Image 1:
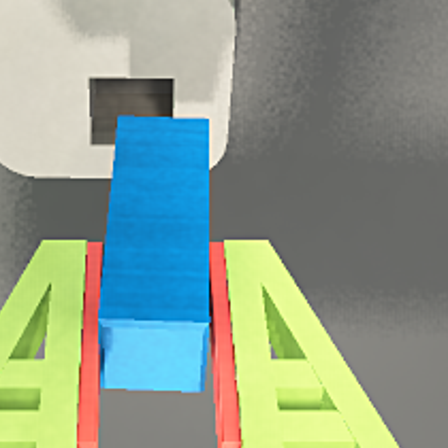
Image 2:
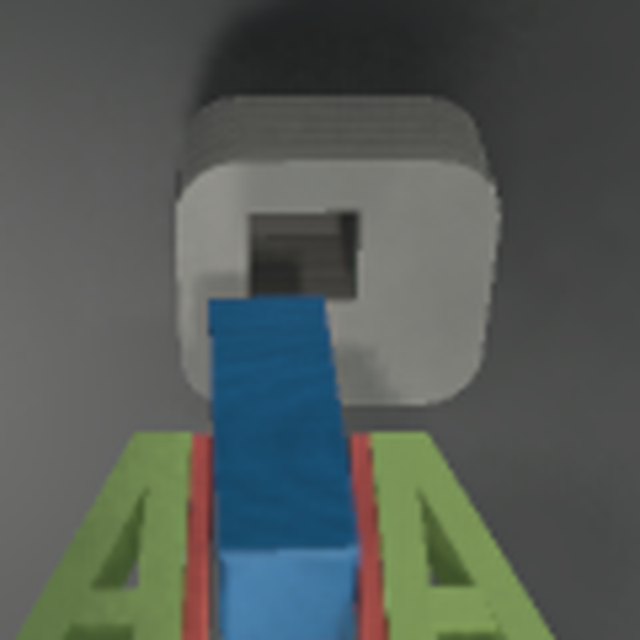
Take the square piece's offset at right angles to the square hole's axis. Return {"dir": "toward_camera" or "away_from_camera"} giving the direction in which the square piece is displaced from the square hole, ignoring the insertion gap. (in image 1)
{"dir": "toward_camera"}
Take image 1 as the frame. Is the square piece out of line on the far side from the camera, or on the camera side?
On the camera side, 2.0 mm.
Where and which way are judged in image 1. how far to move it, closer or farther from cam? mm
farther, 2.0 mm
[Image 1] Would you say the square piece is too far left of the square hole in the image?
No
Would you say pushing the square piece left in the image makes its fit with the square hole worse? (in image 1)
No
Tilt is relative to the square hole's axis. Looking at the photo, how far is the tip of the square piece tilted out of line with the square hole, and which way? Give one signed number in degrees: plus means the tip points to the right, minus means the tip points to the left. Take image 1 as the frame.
2°
